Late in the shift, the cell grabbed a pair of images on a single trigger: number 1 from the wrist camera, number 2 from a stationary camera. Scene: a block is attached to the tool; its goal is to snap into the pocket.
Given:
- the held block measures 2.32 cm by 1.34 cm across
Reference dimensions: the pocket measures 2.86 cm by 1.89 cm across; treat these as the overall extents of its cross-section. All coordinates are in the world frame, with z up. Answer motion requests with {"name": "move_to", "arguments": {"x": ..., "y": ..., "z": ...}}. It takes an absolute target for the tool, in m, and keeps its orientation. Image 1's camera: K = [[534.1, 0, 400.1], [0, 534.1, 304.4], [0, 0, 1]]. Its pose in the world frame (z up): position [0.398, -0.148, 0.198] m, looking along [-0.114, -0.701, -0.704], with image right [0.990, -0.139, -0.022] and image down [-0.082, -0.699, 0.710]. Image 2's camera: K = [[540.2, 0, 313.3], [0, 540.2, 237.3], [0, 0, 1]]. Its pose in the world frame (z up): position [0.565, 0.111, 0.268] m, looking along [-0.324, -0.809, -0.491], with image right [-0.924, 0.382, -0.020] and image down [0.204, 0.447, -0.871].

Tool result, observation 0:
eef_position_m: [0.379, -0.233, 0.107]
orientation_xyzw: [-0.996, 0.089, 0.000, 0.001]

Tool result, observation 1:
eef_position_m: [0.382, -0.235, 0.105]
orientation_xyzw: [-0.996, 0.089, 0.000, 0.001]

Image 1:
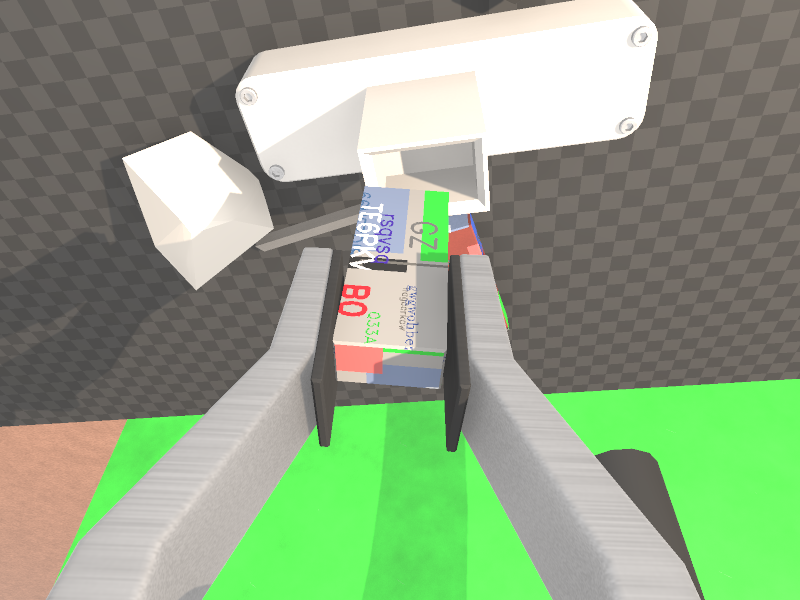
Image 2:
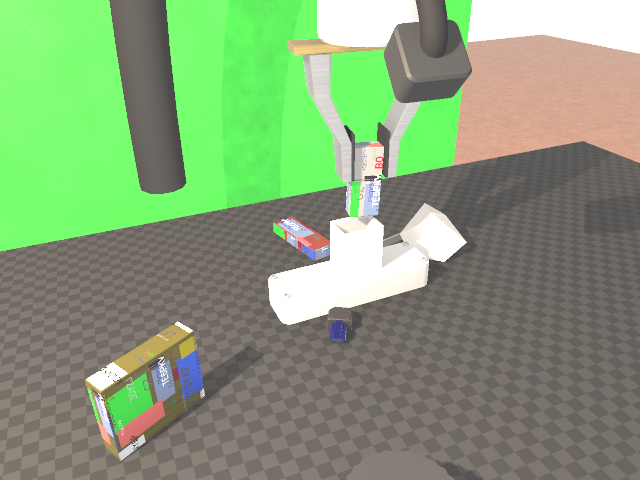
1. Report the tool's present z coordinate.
0.105

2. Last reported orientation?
[-0.996, 0.089, 0.000, 0.001]

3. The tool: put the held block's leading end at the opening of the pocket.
{"name": "move_to", "arguments": {"x": 0.388, "y": -0.231, "z": 0.099}}

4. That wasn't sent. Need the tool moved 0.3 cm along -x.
{"name": "move_to", "arguments": {"x": 0.379, "y": -0.235, "z": 0.105}}
